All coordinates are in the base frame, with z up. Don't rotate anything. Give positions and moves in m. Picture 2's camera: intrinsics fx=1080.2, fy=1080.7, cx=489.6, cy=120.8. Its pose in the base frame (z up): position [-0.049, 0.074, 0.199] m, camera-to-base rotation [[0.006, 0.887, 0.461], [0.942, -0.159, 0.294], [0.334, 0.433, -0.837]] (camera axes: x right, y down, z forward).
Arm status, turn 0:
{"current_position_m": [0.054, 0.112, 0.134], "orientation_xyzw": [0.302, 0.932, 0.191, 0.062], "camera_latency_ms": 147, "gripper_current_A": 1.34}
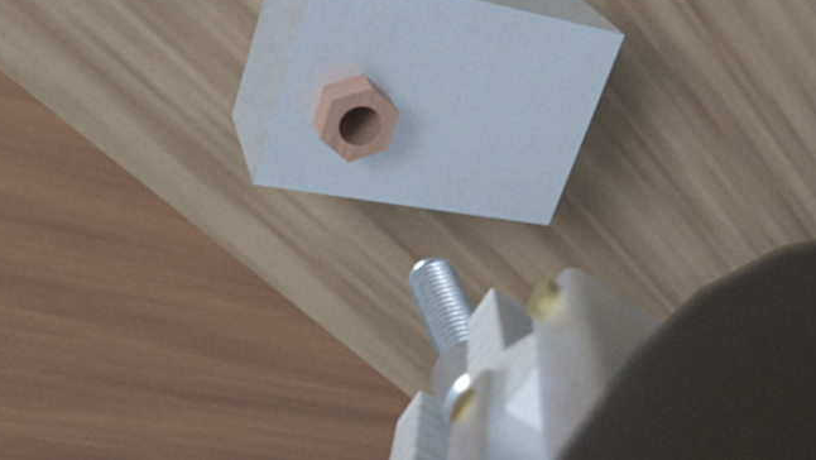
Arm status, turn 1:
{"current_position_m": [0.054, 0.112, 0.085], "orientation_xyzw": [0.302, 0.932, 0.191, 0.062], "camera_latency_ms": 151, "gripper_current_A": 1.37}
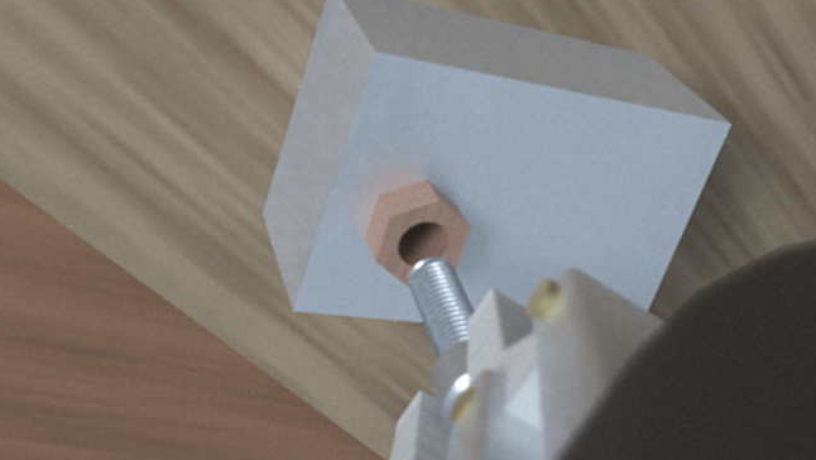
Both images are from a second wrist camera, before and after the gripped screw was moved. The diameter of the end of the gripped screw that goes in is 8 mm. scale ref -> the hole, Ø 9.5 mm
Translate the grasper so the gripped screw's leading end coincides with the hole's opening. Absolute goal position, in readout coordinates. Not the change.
[0.058, 0.115, 0.069]

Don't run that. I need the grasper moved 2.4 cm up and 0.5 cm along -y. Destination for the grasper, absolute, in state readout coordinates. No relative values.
[0.054, 0.107, 0.109]
